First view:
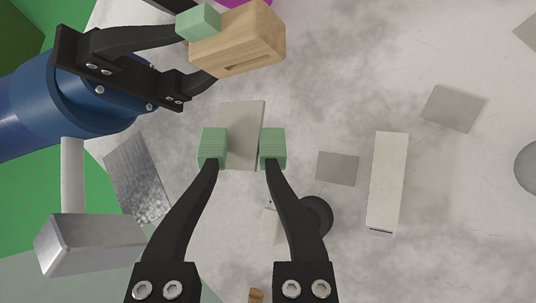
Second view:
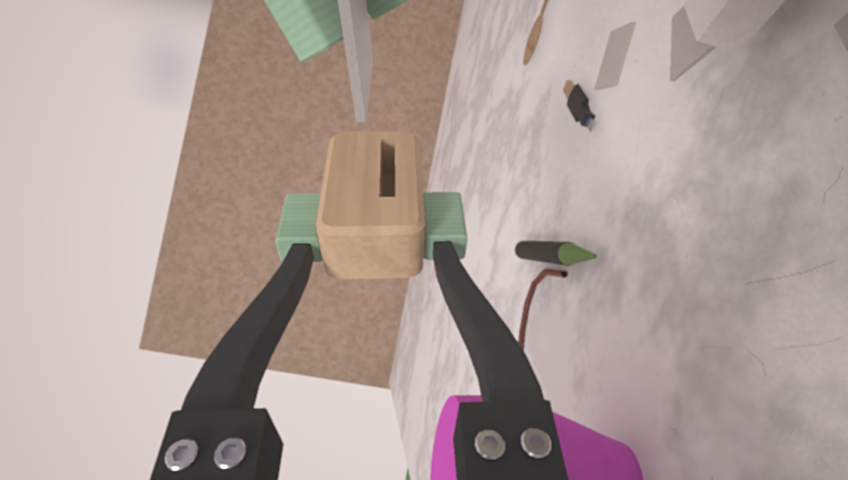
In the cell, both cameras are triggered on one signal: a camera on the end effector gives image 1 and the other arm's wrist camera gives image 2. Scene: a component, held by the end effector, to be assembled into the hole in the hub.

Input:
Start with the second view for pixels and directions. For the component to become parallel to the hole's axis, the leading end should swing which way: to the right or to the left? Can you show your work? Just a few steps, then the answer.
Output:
Leading end at (365, 90)
20 mm back along its center line: (354, 7)
If it were straight, that would be at (359, 2)
The difference has a component of 4.5 px to the left
At about 4.81 px/mm, that's 4.5 / 4.81 = 0.9 mm
Its rear end leans asin(0.9 / 20) = 3° that way, so its leading end points to the right
Answer: left
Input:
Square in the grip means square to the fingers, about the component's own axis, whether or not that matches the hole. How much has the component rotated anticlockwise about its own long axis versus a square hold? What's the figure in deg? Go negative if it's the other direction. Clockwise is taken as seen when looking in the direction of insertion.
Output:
29
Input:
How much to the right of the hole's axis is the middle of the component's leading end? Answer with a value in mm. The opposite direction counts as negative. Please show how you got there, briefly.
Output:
Leading end at (365, 90), hole at (387, 166)
Gap along the axis ≈ 21.9 mm
Pushed straight in, it lands at (370, 164)
Its miss has a component of 17.1 px to the left
Scale that way ≈ 3.67 px/mm
Offset = 17.1 / 3.67 = 4.7 mm
Answer: -4.7
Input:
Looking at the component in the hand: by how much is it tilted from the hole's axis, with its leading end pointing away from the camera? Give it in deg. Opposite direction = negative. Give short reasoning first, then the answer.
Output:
If it were straight, the component would be seen about 62° from end-on
It's seen about 55° from end-on
Its rear end leans 62 - 55 = 7° nearer to the camera, so its leading end points further from the camera
Answer: 7
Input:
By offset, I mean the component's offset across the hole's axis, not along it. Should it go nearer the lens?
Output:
Yes
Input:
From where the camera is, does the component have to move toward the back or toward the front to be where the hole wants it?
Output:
front
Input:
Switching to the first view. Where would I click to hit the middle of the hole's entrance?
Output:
(247, 63)
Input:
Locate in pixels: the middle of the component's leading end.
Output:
(242, 102)
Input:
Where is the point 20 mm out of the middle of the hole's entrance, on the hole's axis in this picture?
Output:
(246, 101)
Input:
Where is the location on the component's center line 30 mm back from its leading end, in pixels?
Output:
(232, 165)
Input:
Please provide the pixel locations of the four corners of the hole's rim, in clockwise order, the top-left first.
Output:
(223, 67), (267, 54), (272, 57), (228, 71)
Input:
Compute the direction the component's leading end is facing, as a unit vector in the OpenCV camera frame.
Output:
[0.12, -0.98, 0.16]
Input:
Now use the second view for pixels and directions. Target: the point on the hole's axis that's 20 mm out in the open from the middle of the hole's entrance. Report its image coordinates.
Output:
(385, 99)
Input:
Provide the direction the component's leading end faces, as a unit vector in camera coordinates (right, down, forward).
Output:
[0.02, 0.60, 0.80]
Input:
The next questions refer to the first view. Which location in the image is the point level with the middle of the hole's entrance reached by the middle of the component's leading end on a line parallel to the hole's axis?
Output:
(242, 58)
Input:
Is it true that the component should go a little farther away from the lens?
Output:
Yes
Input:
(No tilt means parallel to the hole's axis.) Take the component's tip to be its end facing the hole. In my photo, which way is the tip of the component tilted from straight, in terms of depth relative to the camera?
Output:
Toward the camera
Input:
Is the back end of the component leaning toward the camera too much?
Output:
No
